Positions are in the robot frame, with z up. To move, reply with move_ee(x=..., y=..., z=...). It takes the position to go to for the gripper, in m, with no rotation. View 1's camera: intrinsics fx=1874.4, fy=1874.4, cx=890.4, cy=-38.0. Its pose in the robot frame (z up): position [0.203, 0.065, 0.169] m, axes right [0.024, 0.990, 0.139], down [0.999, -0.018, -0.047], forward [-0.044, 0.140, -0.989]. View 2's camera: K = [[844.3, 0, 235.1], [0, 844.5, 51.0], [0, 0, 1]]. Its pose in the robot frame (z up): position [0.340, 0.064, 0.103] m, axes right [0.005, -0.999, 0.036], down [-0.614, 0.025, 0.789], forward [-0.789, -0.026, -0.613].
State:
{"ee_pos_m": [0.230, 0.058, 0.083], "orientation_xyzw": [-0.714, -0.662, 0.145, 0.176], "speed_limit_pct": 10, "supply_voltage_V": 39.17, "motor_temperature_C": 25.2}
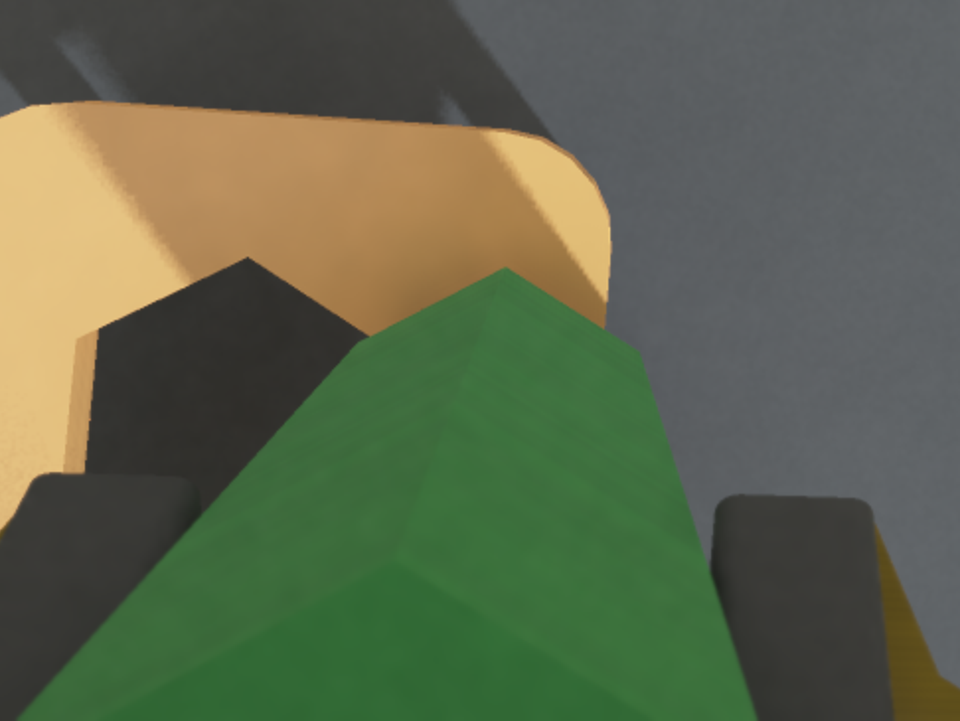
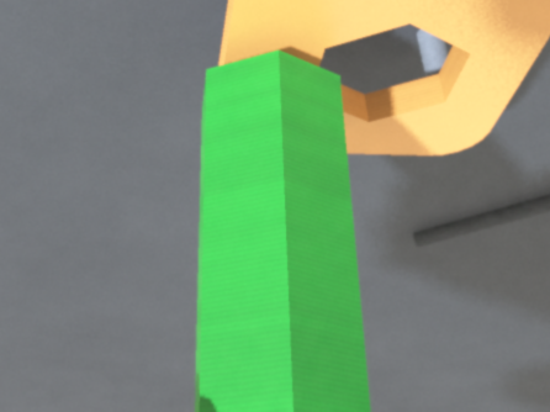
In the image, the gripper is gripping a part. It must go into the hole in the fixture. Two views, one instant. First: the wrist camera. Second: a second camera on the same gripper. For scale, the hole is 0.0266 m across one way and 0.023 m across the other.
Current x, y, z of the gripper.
[0.230, 0.058, 0.083]
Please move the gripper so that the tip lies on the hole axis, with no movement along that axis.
move_ee(x=0.230, y=0.039, z=0.083)
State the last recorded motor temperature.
25.2 C
